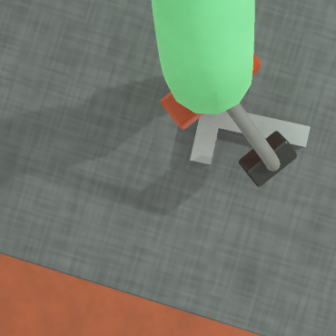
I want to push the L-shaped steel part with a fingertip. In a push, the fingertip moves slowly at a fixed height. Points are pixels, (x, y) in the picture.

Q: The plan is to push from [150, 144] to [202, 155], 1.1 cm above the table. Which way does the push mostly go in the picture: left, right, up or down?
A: right

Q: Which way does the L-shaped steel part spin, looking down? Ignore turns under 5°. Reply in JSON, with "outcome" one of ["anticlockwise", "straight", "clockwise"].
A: {"outcome": "anticlockwise"}
